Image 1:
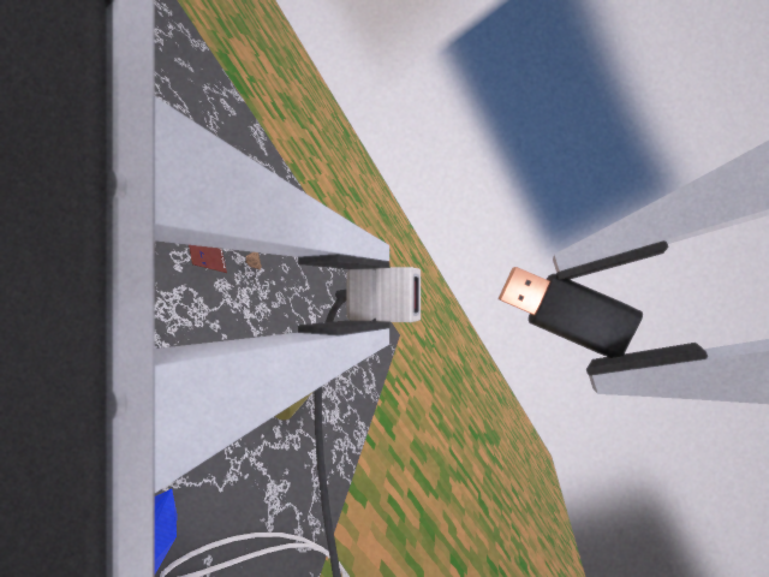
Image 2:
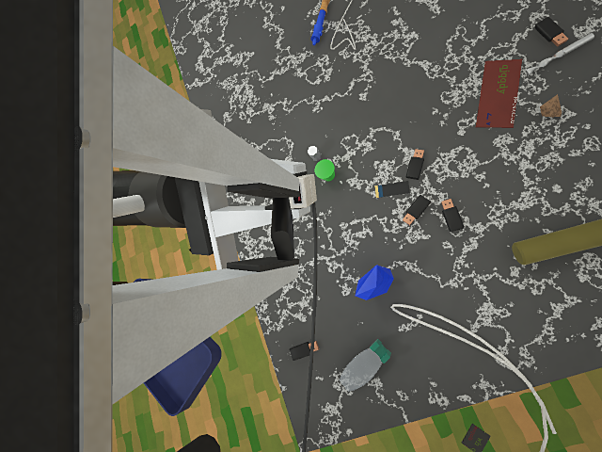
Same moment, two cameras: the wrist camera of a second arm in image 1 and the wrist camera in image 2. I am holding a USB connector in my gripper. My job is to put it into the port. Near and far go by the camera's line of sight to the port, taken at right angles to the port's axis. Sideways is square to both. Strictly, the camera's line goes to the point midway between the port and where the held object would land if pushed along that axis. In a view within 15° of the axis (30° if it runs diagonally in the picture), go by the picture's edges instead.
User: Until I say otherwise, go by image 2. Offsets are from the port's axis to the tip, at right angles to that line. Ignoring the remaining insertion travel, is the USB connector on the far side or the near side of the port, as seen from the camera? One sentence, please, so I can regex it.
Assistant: It is on the near side.
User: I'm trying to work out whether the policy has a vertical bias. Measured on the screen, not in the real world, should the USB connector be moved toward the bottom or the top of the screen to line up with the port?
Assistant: Bottom
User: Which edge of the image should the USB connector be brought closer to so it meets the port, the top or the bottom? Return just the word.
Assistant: bottom
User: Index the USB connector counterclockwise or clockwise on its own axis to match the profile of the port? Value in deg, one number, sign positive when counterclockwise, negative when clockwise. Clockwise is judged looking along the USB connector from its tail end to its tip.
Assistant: 1
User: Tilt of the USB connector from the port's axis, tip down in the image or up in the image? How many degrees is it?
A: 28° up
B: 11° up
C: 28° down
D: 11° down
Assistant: A
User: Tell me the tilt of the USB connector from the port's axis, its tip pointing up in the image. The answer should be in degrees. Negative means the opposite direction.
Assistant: 28
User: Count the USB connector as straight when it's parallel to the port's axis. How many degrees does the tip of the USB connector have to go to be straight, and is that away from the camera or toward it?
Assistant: 9°, toward the camera
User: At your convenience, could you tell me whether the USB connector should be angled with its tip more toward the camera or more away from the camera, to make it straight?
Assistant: Toward
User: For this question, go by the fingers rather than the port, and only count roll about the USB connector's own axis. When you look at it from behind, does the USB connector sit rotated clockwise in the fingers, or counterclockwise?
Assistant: counterclockwise
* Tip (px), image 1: (506,283)
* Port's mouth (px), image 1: (416,294)
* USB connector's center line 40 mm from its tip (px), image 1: (621,332)
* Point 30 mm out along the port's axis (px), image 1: (505,294)
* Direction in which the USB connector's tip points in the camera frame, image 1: [-0.91, -0.40, 0.06]
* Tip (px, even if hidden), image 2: (283,195)
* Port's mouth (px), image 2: (296,193)
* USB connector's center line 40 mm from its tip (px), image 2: (282,244)
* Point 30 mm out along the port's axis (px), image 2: (278,202)
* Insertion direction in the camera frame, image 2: [0.31, -0.28, 0.91]
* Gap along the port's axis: 30 mm
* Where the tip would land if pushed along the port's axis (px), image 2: (301,187)
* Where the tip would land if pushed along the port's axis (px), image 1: (419,284)
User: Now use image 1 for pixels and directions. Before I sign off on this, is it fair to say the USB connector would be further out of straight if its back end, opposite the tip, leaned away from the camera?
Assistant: Yes
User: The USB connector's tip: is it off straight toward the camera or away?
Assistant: Toward, by 18°.
